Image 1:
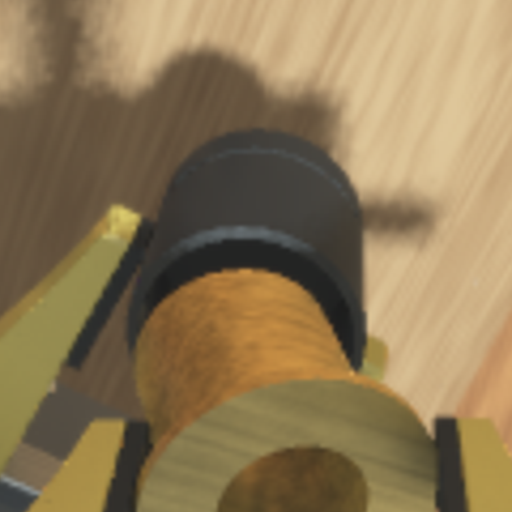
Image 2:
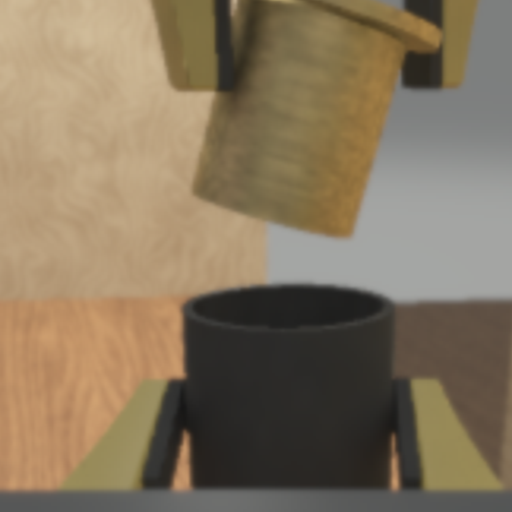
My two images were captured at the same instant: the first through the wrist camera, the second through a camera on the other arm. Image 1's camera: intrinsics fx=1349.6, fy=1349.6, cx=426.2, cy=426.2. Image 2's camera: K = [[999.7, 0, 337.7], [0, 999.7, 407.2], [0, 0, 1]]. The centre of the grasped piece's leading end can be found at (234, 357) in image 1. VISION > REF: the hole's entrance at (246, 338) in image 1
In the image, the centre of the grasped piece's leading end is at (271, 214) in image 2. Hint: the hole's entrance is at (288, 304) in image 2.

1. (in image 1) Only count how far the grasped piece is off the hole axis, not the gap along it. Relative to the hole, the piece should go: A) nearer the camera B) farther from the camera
B

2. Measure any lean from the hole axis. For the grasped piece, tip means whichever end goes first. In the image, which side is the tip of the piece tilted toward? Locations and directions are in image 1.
Left

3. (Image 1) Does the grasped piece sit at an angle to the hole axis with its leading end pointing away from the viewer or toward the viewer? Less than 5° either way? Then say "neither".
neither

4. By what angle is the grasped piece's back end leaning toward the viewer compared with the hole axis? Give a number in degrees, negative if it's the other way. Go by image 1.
-2
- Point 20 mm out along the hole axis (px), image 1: (235, 419)
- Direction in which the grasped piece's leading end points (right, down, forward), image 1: [-0.31, -0.57, 0.76]
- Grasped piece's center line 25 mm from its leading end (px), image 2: (320, 32)
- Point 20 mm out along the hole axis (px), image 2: (286, 158)
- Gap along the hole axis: 12.1 mm
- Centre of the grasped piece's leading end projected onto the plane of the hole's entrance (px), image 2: (273, 300)
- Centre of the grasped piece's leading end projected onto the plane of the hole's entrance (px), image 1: (241, 311)

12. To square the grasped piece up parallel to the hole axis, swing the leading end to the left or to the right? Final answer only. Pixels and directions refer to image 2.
Right

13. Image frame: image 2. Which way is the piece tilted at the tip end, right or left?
Left
